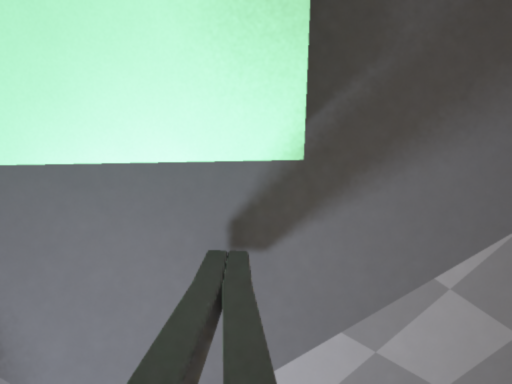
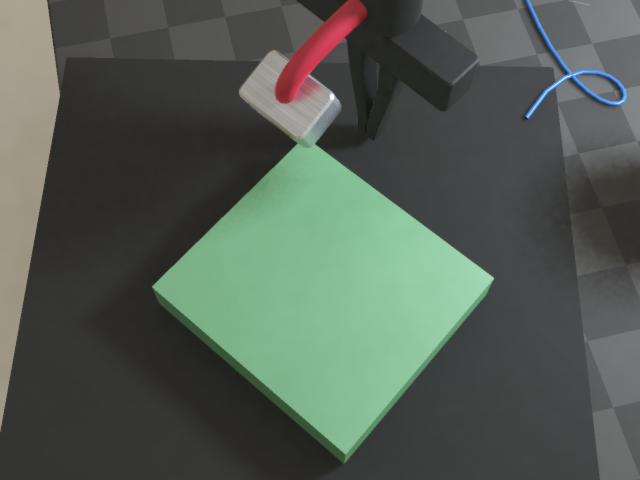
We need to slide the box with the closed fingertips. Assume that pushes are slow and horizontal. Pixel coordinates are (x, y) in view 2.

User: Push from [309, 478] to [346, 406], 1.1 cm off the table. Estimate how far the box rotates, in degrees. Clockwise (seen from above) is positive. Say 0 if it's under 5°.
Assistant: -9
